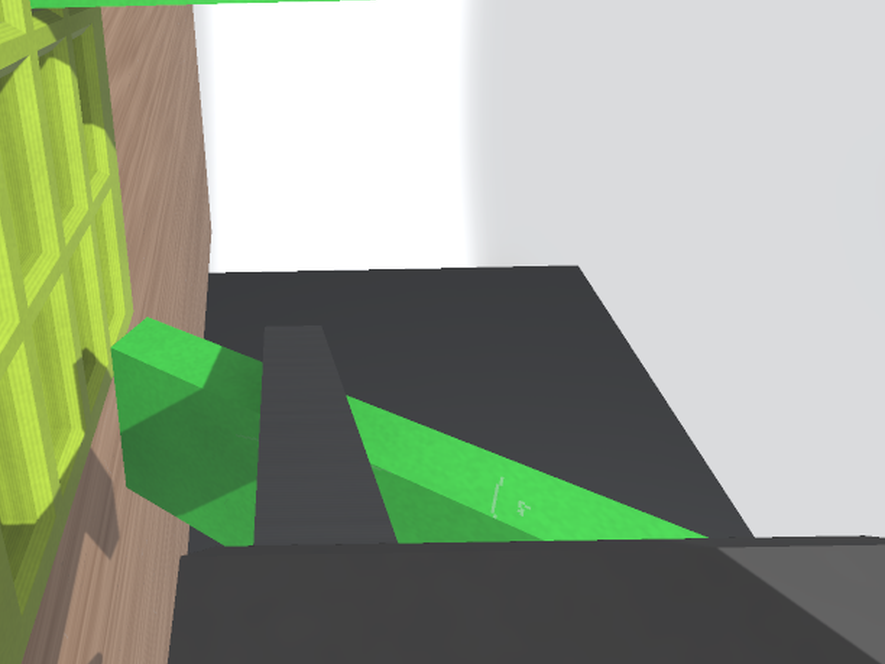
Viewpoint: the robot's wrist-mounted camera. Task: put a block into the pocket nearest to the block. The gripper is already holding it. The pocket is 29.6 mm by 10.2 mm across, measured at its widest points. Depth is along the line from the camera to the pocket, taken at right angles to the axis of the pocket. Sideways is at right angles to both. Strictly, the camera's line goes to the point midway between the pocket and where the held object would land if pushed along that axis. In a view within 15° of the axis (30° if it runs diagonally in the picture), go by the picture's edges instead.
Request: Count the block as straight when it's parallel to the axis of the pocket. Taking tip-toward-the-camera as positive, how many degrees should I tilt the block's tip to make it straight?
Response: 23 degrees
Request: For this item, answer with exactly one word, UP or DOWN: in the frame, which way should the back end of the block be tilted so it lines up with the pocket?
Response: UP
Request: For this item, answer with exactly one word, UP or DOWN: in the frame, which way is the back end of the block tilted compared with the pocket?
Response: DOWN
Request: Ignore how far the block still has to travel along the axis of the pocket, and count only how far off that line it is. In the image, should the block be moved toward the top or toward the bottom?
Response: Top
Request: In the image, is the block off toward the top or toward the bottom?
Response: Bottom
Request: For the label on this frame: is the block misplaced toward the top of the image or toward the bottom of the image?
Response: Bottom
